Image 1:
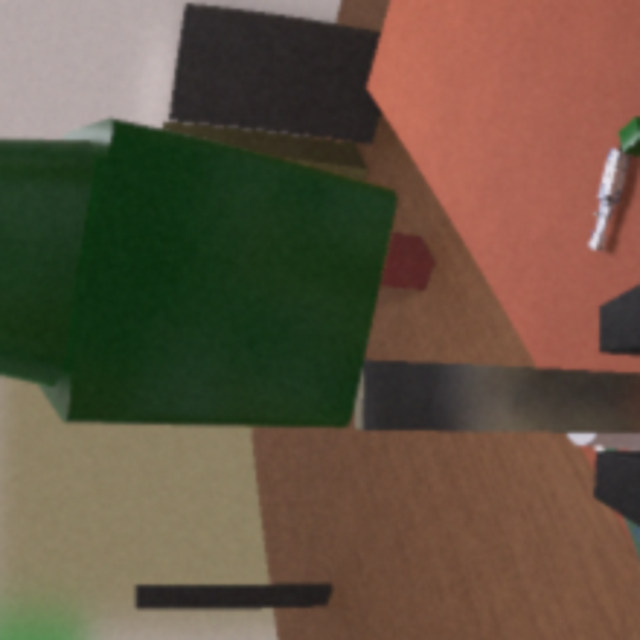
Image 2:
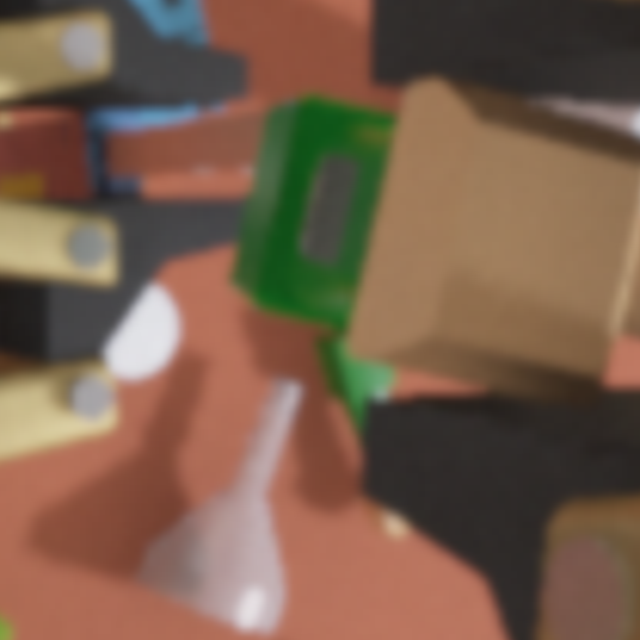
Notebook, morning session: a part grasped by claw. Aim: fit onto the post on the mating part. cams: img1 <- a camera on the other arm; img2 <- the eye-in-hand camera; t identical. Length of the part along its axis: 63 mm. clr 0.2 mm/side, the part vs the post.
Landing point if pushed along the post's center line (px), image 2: (297, 214)
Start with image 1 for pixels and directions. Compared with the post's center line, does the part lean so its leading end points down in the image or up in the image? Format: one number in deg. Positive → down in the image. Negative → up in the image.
+3
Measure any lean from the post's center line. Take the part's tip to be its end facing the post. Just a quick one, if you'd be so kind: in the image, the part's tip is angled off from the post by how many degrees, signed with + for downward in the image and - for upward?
+3°
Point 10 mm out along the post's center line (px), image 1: (231, 391)
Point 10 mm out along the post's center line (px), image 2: (400, 127)
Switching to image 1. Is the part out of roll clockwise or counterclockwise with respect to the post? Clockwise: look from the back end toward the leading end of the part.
Clockwise
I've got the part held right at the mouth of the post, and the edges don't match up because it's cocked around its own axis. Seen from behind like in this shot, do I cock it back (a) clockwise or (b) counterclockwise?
b
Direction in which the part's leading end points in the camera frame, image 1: [0.77, 0.03, 0.64]
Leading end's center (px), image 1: (321, 295)
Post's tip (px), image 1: (359, 394)
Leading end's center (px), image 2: (322, 214)
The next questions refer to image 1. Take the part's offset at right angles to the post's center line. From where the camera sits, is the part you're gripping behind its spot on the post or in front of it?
In front
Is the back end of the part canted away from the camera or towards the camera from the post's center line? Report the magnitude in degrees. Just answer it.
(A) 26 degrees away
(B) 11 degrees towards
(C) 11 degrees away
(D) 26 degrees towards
D
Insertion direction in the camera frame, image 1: [0.97, 0.02, 0.23]
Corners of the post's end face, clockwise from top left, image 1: (356, 361), (364, 359), (362, 430), (355, 428)
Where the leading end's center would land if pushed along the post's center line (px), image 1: (373, 298)
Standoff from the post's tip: 3.8 mm
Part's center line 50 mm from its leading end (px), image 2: (471, 239)
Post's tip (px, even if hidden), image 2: (331, 133)
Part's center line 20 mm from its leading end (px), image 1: (44, 259)
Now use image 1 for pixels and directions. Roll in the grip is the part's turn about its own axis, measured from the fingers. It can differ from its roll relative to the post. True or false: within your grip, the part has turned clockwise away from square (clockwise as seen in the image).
True
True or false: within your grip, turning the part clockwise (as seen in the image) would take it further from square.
True
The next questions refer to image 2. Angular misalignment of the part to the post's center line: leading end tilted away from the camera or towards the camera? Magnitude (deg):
Away, 26 degrees
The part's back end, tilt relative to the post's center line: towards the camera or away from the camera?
Towards
